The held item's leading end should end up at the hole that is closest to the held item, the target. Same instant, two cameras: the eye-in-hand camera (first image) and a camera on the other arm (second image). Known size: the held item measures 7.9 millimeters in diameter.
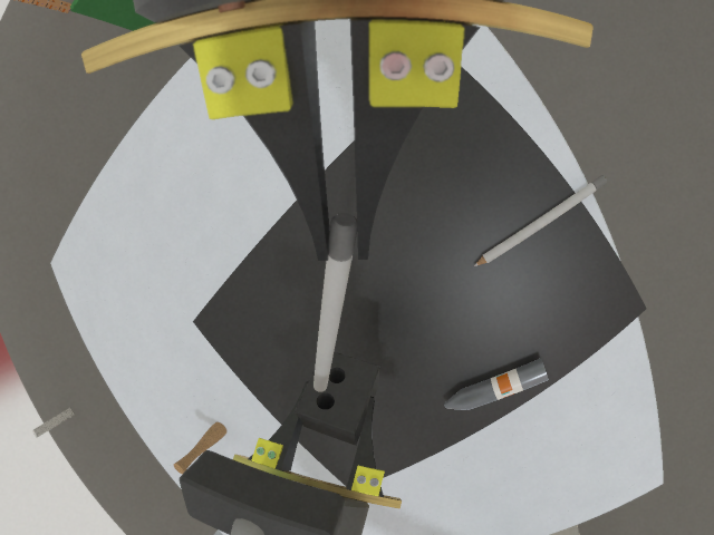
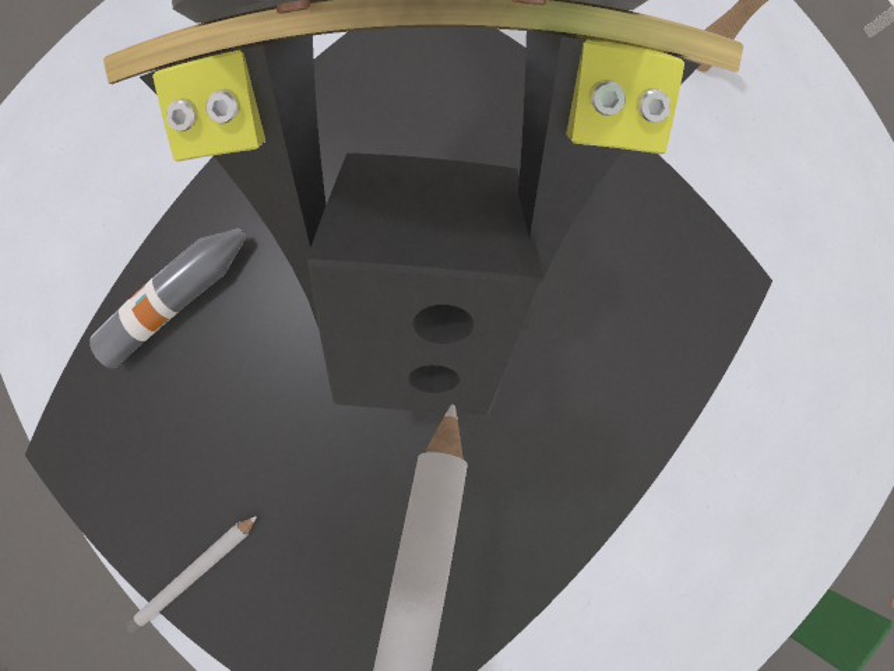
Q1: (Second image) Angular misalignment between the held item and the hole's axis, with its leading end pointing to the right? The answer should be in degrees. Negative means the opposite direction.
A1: 9
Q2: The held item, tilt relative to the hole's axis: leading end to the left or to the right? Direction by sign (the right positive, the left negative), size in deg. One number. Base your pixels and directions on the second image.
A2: 9
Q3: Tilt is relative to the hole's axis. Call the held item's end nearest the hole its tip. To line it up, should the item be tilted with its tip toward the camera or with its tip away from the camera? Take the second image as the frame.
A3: Tilt it 3° with its tip away from the camera.
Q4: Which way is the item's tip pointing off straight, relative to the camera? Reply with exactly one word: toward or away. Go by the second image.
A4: toward
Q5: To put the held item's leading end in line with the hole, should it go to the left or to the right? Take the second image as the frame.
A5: left
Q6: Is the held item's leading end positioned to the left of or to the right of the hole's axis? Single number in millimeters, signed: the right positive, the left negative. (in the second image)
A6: 1.8
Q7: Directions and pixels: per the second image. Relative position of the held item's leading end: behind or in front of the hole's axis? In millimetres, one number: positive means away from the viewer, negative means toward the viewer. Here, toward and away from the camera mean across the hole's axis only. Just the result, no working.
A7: -0.2
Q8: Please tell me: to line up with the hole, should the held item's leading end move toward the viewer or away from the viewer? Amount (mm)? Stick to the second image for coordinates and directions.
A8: 0.2 mm away
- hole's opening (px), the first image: [325, 401]
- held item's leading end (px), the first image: [319, 391]
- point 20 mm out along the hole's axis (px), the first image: [322, 390]
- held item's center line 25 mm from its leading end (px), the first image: [321, 375]
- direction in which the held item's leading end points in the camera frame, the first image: [-0.13, 0.66, 0.74]
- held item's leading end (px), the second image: [452, 405]
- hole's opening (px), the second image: [443, 325]
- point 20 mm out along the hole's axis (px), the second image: [441, 417]
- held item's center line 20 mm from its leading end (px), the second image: [431, 521]
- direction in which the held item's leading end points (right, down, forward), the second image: [0.17, -0.80, 0.57]
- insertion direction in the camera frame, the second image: [0.01, -0.78, 0.62]
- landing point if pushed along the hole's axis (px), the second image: [452, 324]
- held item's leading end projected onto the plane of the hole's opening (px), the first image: [322, 400]
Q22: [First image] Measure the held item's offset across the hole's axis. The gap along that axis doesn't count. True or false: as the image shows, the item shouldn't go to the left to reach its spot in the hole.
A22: True
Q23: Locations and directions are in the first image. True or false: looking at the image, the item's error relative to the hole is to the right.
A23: False
